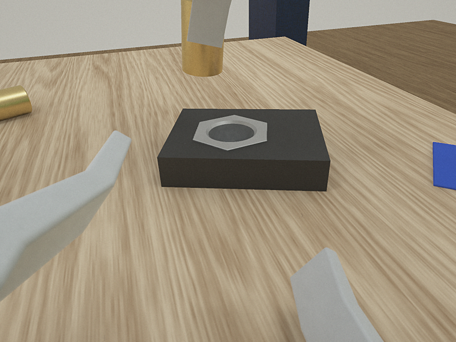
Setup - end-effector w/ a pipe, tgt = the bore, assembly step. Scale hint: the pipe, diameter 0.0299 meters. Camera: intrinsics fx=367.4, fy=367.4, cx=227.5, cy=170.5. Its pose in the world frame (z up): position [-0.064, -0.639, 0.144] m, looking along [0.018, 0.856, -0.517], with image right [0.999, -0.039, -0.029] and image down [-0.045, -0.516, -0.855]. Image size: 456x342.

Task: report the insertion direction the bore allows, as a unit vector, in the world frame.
[0.00, 0.00, -1.00]
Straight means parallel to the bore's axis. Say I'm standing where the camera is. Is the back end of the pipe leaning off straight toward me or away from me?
Toward
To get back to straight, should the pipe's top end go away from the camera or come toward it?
Away
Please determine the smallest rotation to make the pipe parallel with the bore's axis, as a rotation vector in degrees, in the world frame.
[-5, -5, 0]
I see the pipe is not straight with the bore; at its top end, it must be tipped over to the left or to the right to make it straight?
It must be tipped to the left.
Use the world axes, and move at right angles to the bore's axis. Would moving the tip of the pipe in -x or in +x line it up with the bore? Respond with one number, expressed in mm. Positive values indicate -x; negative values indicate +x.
-20
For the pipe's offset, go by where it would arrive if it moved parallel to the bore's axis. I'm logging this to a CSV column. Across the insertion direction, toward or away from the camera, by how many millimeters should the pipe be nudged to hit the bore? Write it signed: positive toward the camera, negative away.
15
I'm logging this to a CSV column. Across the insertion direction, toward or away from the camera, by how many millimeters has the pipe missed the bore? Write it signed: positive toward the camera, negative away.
-15
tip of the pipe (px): (202, 69)
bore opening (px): (231, 130)
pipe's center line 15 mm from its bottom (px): (202, 48)
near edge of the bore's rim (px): (232, 140)
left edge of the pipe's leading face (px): (182, 68)
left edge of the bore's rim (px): (208, 131)
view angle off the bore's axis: 65°
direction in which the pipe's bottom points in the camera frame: [-0.06, 0.81, 0.59]
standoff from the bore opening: 44 mm
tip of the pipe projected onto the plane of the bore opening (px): (205, 123)
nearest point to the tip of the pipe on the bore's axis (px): (229, 74)
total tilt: 7°
